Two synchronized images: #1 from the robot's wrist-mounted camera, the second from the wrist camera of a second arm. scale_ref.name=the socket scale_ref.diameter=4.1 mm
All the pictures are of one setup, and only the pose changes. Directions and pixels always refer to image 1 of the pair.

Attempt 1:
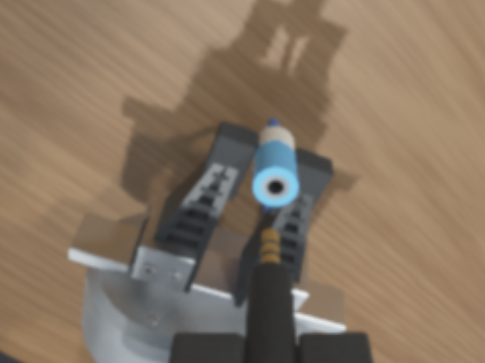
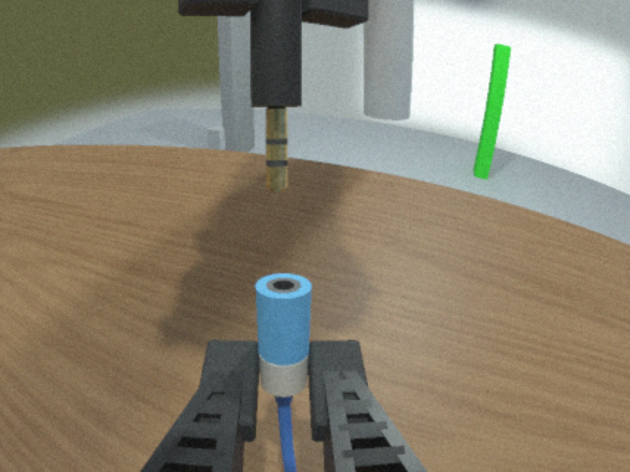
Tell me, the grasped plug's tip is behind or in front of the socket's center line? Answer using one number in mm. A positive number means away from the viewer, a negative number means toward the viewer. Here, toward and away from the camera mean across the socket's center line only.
0.4
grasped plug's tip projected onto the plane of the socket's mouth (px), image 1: (269, 188)

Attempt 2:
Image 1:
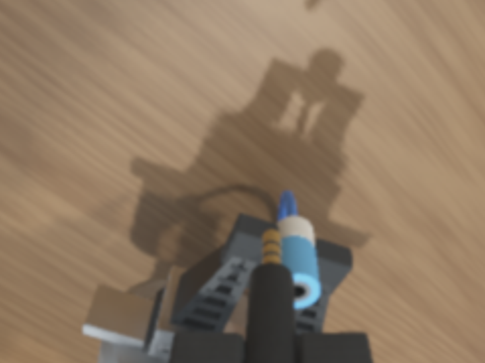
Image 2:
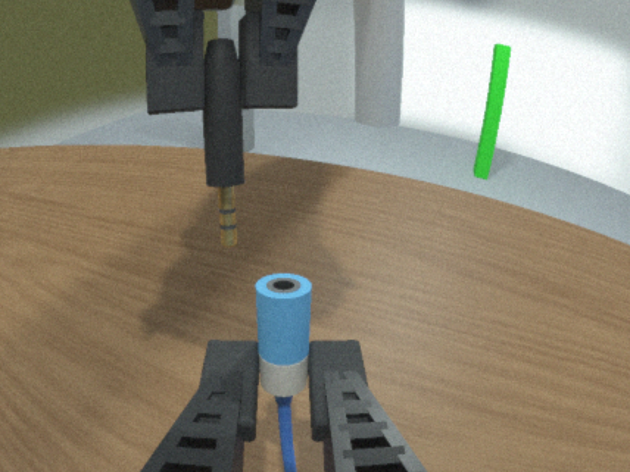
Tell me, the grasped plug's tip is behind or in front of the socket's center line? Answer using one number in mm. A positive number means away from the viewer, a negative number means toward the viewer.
-18.1
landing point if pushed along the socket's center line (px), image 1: (271, 227)

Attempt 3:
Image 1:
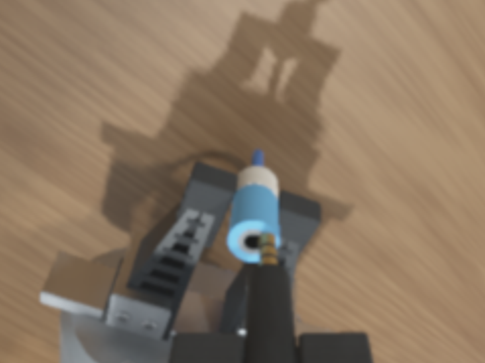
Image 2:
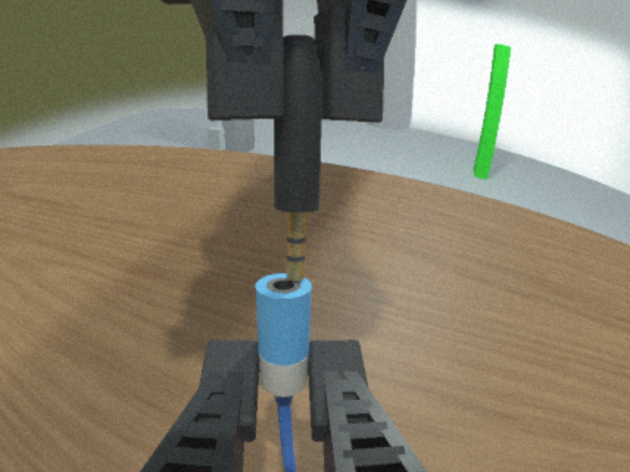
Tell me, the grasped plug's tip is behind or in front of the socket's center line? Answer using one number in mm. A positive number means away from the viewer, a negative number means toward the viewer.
-1.2
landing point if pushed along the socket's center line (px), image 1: (267, 237)
